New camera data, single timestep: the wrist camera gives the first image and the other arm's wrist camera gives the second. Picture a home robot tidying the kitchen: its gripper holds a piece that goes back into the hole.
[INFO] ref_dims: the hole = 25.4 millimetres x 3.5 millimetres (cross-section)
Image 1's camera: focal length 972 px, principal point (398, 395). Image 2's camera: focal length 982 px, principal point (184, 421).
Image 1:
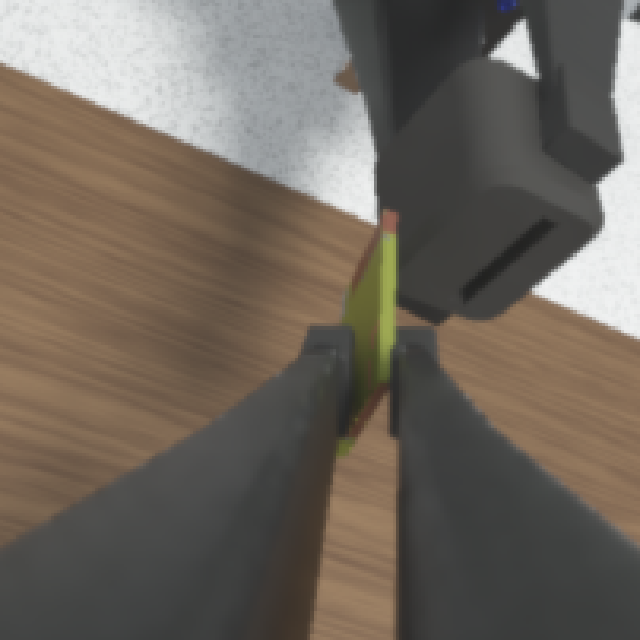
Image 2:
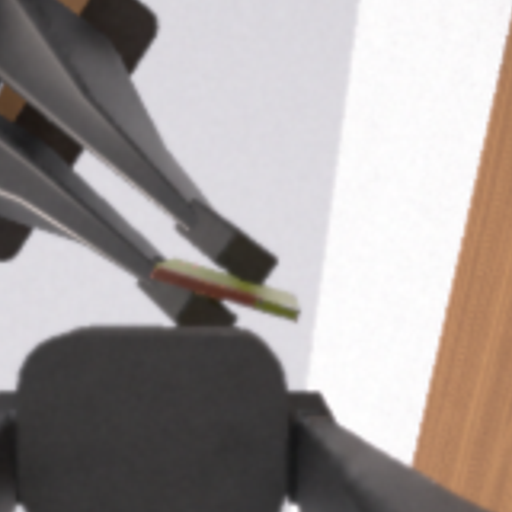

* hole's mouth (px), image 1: (500, 263)
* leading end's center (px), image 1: (368, 257)
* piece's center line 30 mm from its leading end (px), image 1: (361, 411)
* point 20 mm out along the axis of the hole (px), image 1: (515, 359)
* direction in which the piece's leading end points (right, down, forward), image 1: [0.02, -0.85, 0.53]
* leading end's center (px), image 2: (225, 294)
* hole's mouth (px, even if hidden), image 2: (163, 426)
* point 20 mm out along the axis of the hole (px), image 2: (169, 409)
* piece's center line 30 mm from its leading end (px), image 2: (233, 281)
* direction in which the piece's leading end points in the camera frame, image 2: [-0.09, 0.21, -0.97]
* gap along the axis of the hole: 0.6 mm
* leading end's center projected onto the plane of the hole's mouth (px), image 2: (225, 294)
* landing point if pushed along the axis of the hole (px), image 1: (367, 254)

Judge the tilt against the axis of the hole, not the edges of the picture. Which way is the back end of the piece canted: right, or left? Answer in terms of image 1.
It's canted left.

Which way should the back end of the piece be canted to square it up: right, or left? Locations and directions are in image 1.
It should be canted right.

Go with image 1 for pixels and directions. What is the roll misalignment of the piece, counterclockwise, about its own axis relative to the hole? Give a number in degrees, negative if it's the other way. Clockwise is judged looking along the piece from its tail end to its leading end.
16

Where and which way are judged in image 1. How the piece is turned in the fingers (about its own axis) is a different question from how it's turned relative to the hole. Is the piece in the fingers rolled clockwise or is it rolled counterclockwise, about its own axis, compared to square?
clockwise

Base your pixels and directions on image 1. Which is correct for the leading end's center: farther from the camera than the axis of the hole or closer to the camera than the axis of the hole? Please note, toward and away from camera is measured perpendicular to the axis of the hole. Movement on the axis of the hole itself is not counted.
closer

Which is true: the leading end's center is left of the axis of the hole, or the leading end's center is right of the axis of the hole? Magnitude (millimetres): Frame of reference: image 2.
right, 9.9 mm

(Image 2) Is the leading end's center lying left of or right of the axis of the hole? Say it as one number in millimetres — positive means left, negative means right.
-9.9
